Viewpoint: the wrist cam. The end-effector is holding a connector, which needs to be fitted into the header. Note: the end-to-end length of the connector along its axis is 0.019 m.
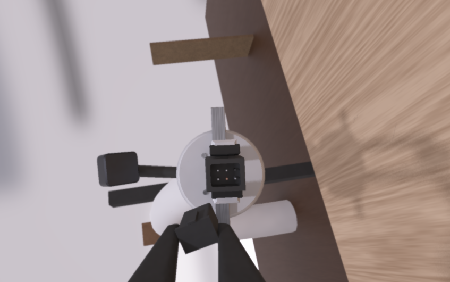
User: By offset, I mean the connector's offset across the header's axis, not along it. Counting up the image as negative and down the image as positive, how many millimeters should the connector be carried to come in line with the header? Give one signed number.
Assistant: -20 mm
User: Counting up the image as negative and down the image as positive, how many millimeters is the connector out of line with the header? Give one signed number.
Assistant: +20 mm
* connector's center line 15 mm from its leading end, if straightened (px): x=199, y=227
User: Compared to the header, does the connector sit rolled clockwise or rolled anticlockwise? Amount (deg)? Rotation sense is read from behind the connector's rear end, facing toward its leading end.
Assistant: anticlockwise, 20°
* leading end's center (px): x=201, y=217
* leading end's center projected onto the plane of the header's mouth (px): x=201, y=216
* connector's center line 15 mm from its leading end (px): x=198, y=231
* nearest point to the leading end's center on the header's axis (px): x=225, y=175
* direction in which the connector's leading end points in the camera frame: [0.06, -0.13, 0.99]
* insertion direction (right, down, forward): [0.02, 0.00, 1.00]
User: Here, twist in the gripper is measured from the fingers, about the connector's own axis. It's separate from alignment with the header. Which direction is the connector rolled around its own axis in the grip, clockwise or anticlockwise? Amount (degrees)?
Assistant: anticlockwise, 20°
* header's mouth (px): x=225, y=175
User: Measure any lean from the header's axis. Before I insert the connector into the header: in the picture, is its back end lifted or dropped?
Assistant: Dropped
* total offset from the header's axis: 23 mm
